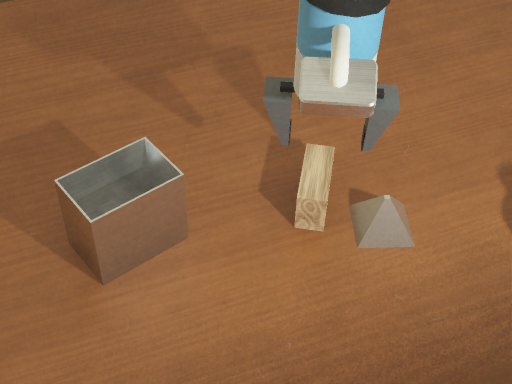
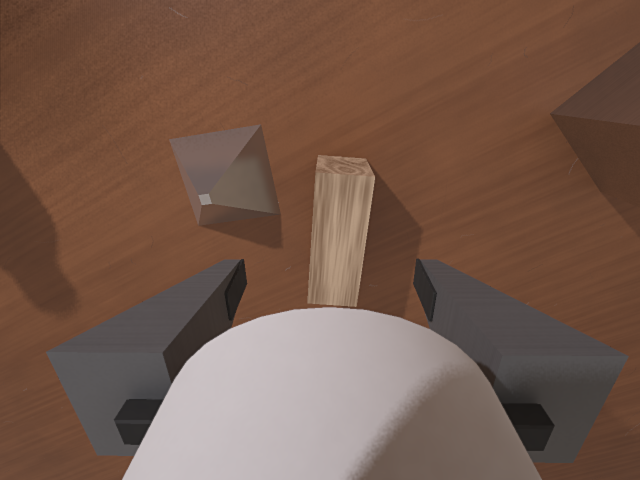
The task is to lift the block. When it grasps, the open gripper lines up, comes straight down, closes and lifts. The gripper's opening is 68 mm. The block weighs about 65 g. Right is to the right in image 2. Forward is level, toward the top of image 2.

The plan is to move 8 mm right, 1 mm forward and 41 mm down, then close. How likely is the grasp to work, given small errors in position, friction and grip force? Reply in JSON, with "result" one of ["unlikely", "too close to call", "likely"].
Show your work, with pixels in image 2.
Open fingertips: (279, 228) and (411, 227)
Their height above the table: 52 mm
Way in: clear.
Between the pads: nothing. They close 8 mm short of it.
Answer: {"result": "unlikely"}
